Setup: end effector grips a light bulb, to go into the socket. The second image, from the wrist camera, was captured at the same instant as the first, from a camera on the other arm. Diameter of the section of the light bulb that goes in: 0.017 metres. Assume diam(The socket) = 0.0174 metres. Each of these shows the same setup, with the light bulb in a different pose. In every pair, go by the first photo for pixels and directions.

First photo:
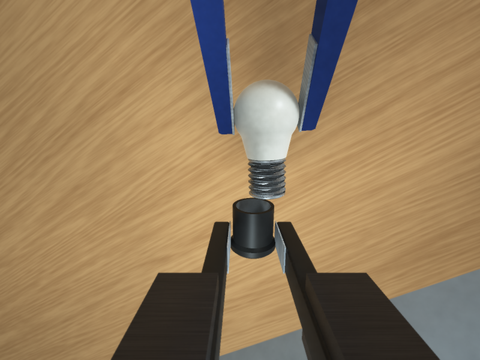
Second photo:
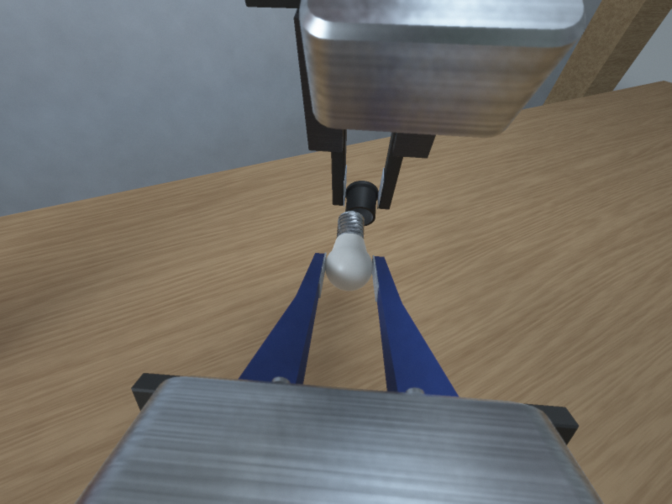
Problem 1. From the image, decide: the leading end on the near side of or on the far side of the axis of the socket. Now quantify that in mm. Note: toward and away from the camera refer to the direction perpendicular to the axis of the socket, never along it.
near side, 8.2 mm
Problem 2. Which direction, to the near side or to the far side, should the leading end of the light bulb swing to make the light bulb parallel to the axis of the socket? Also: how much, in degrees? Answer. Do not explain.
far side, 1.6°
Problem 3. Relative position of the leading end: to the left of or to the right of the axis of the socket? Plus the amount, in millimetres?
right, 6.4 mm
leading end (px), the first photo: (267, 193)
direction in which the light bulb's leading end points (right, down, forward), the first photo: [0.04, 0.96, 0.26]

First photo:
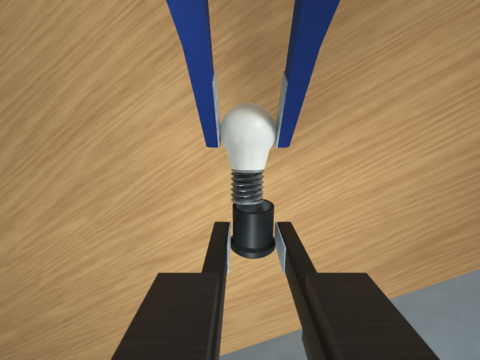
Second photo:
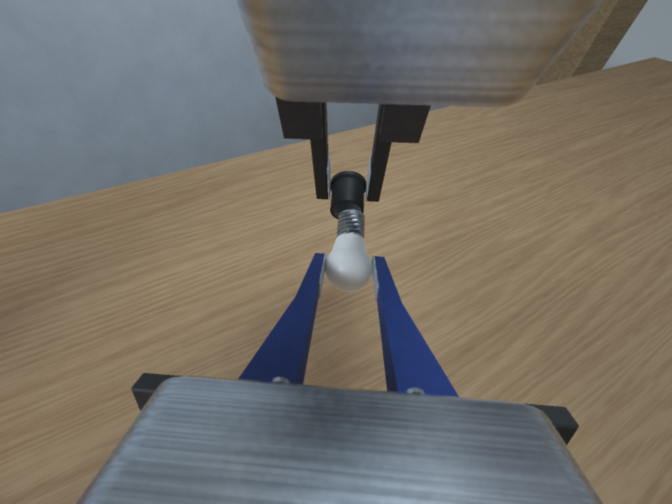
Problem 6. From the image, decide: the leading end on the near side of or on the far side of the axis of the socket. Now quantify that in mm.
far side, 3.0 mm
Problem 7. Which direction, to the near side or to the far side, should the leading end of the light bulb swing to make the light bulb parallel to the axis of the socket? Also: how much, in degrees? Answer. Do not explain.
far side, 6.7°
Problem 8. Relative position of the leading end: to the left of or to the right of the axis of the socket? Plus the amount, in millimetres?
left, 3.2 mm
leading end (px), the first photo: (247, 201)
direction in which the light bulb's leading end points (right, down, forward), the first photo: [0.00, 0.98, 0.18]

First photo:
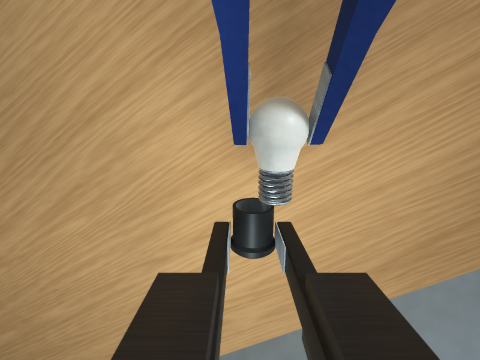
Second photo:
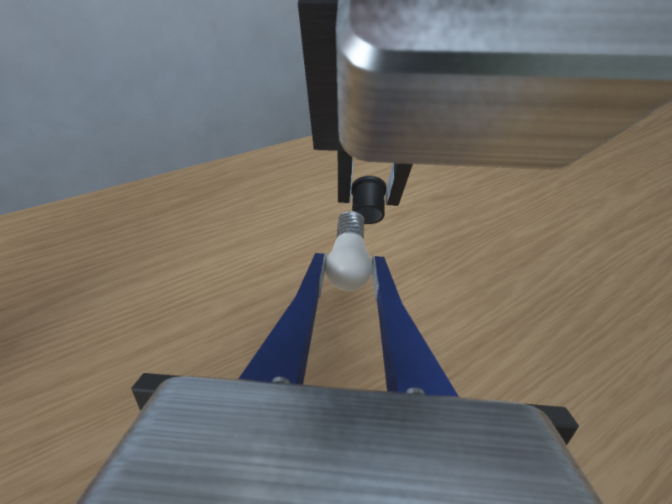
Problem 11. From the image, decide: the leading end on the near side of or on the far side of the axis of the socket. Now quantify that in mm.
far side, 1.4 mm
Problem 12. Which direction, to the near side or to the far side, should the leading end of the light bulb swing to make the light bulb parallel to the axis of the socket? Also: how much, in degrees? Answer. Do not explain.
near side, 2.7°
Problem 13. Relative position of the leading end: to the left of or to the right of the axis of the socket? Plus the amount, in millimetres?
right, 10.5 mm
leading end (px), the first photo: (274, 199)
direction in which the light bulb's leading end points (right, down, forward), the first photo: [0.01, 0.94, 0.34]

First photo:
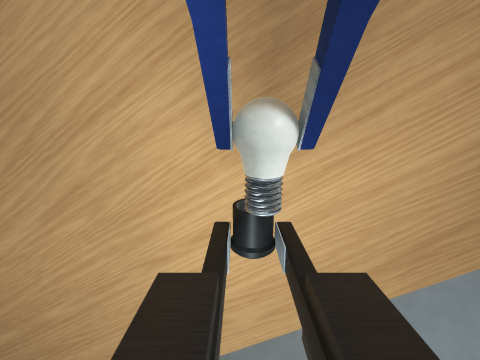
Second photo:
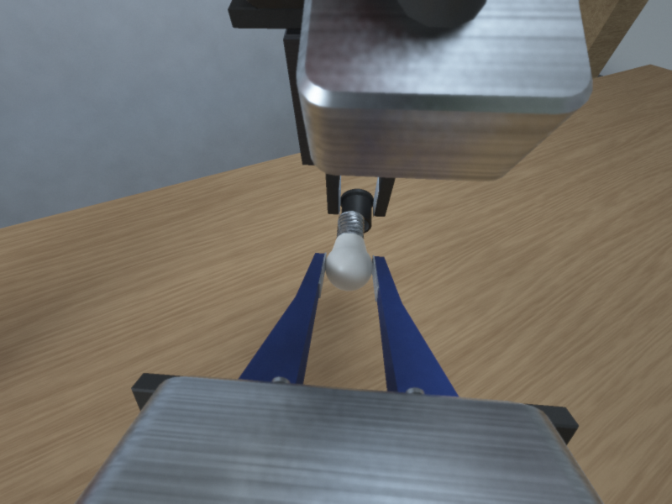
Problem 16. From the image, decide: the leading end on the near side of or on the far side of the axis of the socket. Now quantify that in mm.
near side, 10.7 mm
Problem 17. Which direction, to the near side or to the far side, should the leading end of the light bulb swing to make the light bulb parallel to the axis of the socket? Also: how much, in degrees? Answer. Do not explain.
0.0°
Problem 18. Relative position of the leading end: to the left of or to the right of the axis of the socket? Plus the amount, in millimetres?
right, 4.6 mm
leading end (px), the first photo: (262, 209)
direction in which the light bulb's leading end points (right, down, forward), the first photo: [0.00, 0.96, 0.29]

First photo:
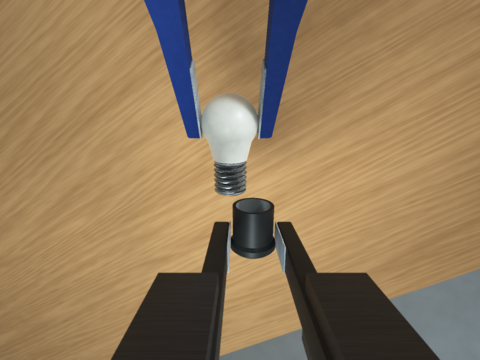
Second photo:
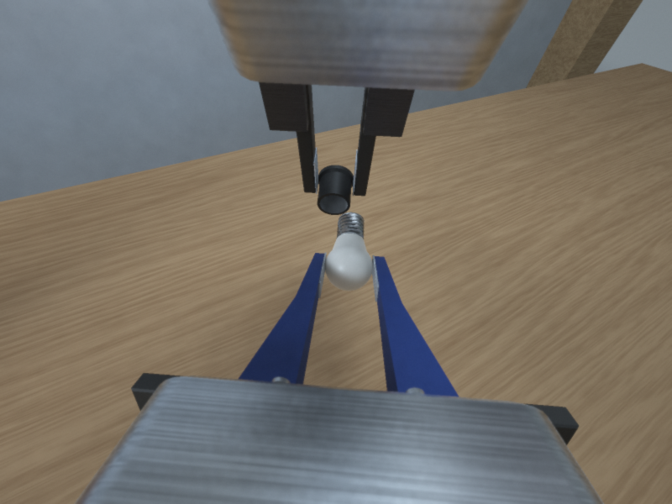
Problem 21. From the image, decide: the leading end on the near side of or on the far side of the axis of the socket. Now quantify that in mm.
far side, 8.0 mm
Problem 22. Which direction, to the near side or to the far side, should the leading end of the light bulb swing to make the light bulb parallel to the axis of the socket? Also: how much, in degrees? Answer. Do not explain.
near side, 2.8°
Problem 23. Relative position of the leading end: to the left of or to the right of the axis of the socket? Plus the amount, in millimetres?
left, 11.7 mm
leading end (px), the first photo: (230, 190)
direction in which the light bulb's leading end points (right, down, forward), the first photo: [0.00, 0.94, 0.34]
